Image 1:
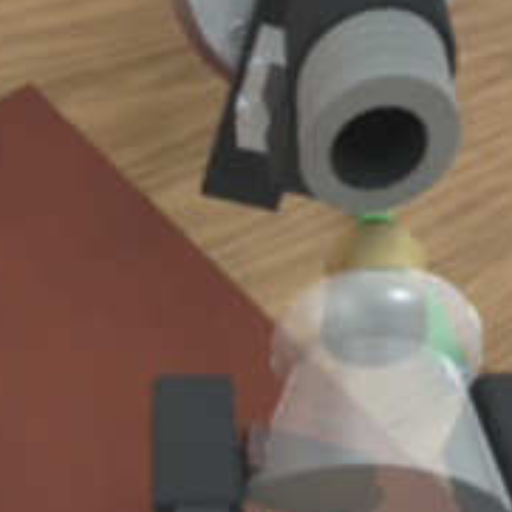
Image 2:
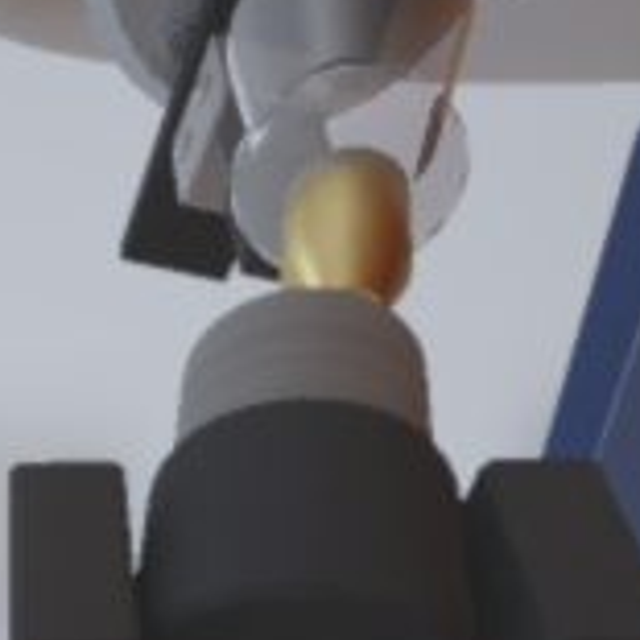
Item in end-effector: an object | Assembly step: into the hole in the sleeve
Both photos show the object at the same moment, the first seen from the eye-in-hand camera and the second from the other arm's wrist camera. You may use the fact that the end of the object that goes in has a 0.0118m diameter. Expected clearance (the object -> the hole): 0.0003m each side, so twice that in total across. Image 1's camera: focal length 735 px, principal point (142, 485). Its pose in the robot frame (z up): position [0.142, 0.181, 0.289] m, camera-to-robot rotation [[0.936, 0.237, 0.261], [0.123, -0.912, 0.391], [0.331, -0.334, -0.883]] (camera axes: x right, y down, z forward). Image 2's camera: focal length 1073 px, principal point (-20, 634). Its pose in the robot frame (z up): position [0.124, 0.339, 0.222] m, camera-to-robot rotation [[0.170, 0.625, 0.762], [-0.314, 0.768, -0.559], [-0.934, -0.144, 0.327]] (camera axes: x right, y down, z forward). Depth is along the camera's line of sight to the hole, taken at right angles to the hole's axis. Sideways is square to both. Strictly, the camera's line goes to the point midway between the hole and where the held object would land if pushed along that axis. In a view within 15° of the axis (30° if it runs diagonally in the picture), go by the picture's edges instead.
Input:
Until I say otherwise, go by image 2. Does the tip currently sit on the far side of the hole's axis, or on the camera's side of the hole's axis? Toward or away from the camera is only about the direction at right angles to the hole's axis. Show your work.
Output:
Image 2: tip at (345, 315), hole at (300, 388)
Image 1: tip at (375, 239), hole at (378, 150)
Let g be the gap along the axis, d the offset away from image 2's camera, and s the offset to the right in image 2
s ≈ 3.8 mm
In image 2 it looks 6.4 mm out along the axis: 0.63 g - 0.78 d + 0.02 s = 6.4
In image 1 it looks 10.2 mm out along the axis: 0.6 g + 0.57 d + 0.56 s = 10.2
Solving: g = 12.0 mm, d = 1.6 mm
So: far side
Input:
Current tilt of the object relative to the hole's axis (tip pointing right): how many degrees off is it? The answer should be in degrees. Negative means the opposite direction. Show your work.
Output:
Tip at (345, 315)
30 mm back along its center line: (346, 119)
If it were straight, that would be at (343, 149)
The difference has a component of 2.5 px right
At about 9.92 px/mm, that's 2.5 / 9.92 = 0.3 mm
Its tail end leans asin(0.3 / 30) = 1° that way, so its tip points left
So: -1
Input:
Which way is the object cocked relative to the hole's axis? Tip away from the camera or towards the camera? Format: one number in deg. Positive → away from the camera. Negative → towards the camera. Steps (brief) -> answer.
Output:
Tip at (345, 315)
30 mm back along its center line: (346, 119)
If it were straight, that would be at (343, 149)
The difference has a component of 30.0 px towards the camera
At about 9.06 px/mm, that's 30.0 / 9.06 = 3.3 mm
Its tail end leans asin(3.3 / 30) = 6° that way, so its tip points away from the camera
So: 6
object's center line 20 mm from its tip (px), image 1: (372, 354)
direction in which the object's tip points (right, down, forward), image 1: [0.18, -0.83, 0.52]
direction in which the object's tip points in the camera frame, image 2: [-0.17, 0.84, -0.51]
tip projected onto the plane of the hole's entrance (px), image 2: (347, 400)
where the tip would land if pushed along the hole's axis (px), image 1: (368, 177)
